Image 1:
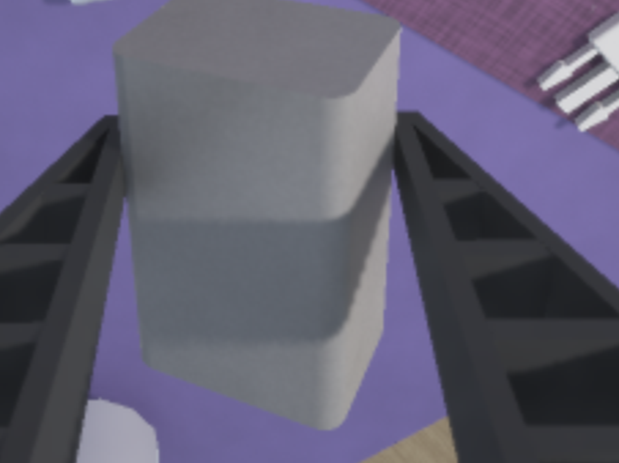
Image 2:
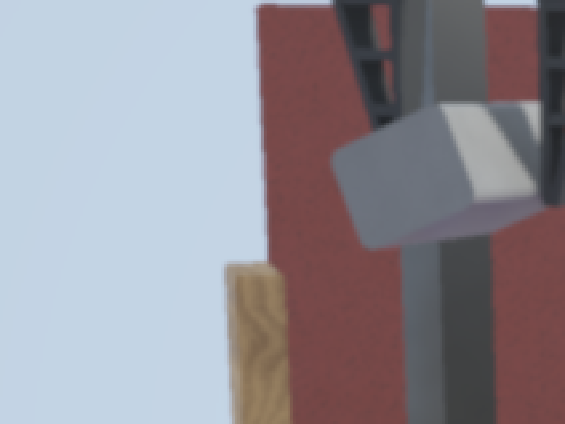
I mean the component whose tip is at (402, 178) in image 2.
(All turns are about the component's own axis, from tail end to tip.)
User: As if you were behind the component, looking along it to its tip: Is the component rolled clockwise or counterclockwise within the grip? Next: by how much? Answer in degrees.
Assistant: clockwise, 24°
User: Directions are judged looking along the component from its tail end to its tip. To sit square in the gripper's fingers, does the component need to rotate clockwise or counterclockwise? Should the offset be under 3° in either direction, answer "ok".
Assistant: counterclockwise
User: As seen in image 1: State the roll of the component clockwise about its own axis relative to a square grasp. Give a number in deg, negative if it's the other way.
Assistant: 24
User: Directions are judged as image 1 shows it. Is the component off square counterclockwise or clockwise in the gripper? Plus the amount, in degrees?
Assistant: clockwise, 24°
